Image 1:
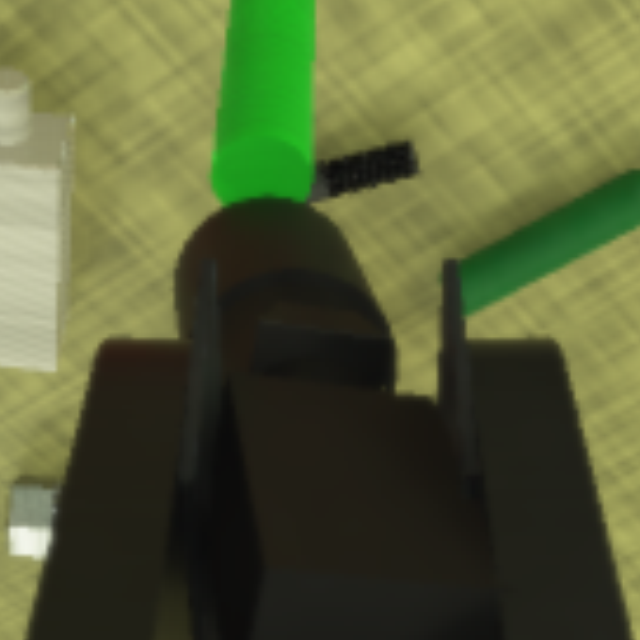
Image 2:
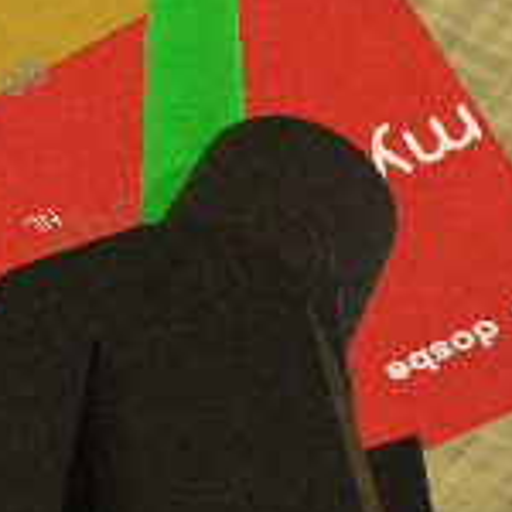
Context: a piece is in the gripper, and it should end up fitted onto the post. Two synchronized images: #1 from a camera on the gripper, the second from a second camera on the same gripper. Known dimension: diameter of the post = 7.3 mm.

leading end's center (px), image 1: (266, 284)
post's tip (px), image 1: (261, 178)
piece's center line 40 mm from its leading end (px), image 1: (342, 544)
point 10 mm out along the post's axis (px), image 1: (255, 263)
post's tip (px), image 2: (196, 208)
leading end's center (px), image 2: (295, 202)
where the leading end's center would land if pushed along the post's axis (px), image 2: (292, 171)
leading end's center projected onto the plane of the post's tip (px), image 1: (267, 256)

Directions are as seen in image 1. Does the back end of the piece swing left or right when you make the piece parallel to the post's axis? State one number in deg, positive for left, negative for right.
6.1

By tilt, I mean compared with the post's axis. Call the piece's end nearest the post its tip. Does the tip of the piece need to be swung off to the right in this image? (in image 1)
Yes.

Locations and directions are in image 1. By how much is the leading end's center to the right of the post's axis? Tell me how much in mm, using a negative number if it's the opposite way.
0.8

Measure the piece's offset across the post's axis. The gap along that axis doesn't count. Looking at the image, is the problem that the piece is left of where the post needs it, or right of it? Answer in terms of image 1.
It's right of it.

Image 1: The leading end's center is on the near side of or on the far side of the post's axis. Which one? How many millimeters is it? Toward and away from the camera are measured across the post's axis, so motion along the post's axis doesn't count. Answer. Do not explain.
far side, 6.9 mm

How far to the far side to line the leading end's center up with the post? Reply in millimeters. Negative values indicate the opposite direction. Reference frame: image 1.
-6.9

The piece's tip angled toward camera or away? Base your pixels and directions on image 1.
away

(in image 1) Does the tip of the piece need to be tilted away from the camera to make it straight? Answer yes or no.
no
